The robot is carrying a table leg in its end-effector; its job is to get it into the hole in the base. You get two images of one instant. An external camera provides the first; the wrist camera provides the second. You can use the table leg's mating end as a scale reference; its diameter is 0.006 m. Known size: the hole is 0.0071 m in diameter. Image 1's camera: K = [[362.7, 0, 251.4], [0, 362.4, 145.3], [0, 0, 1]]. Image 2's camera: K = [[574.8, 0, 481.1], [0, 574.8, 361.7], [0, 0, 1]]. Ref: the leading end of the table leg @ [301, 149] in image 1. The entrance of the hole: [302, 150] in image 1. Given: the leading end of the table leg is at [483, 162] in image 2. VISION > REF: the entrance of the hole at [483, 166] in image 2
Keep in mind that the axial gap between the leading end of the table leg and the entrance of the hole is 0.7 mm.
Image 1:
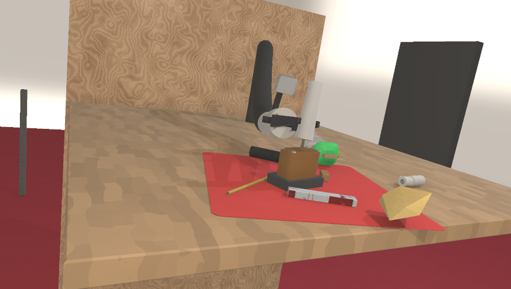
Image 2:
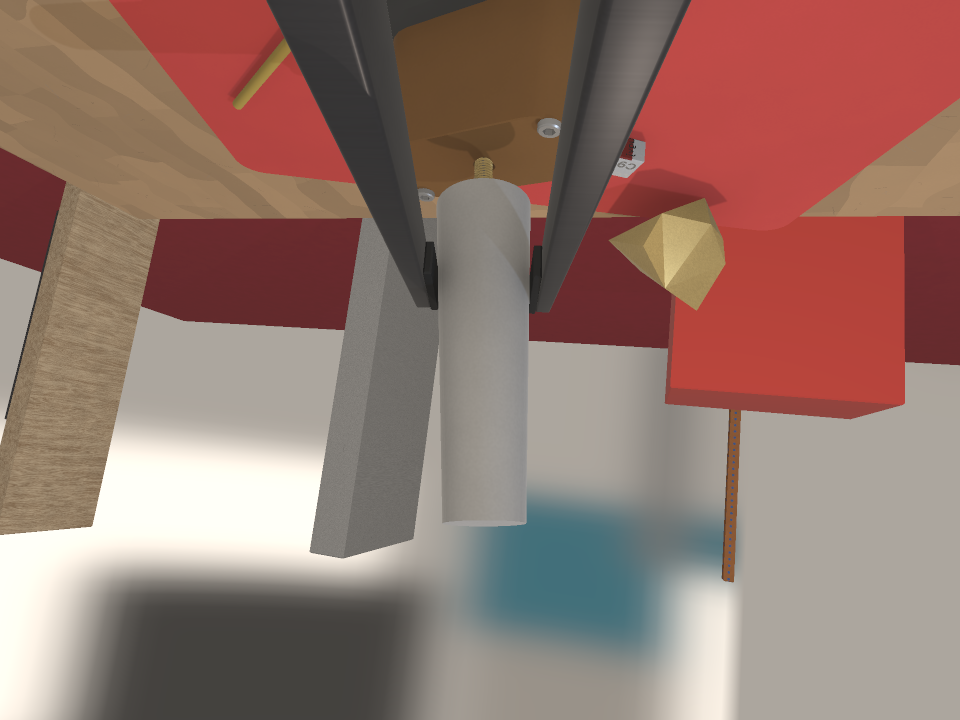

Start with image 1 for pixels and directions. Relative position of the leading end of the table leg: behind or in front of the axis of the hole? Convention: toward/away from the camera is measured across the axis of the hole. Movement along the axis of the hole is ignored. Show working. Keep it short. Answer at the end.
Image 1: tip at [301, 149], hole at [302, 150]
Image 2: tip at [483, 162], hole at [483, 166]
Let g be the gap along the axis, d the offset away from image 1's camera, and s the offset to the right in image 1
s ≈ -1.2 mm
In image 1 it looks 1.2 mm out along the axis: 0.98 g + 0.19 d = 1.2
In image 2 it looks -0.9 mm out along the axis: 0.88 g - 0.45 d + 0.14 s = -0.9
Solving: g = 0.7 mm, d = 2.9 mm
Answer: behind
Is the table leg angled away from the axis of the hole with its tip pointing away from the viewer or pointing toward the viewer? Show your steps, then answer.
If it were straight, the table leg would be seen about 79° from end-on
It's seen about 91° from end-on
Its tail end leans 91 - 79 = 12° away from the viewer, so its tip points toward the viewer
Answer: toward
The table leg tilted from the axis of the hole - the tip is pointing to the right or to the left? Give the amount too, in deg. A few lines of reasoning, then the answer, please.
Tip at [301, 149]
50 mm back along its center line: [308, 119]
If it were straight, that would be at [306, 119]
The difference has a component of 1.4 px to the right
At about 0.62 px/mm, that's 1.4 / 0.62 = 2.3 mm
Its tail end leans asin(2.3 / 50) = 3° that way, so its tip points to the left
Answer: left, 3°
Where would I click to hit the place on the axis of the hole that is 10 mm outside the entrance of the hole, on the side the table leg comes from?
[303, 144]
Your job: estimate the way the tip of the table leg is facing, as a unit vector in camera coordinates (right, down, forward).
[-0.22, 0.98, 0.00]
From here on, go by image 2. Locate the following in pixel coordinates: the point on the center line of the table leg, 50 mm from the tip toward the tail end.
[483, 303]
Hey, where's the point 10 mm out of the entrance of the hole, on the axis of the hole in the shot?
[480, 194]
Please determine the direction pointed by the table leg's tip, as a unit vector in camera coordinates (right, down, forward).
[0.00, -0.94, 0.34]
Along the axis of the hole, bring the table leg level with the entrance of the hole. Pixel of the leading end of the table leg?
[483, 161]
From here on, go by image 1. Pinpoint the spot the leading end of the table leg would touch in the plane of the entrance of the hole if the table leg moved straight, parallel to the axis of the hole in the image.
[301, 149]
